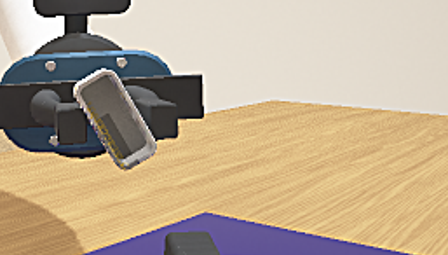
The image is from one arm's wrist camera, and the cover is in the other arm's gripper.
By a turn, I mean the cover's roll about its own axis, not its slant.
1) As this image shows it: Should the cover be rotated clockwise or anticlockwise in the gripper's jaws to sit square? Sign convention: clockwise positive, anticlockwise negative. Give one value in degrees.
28
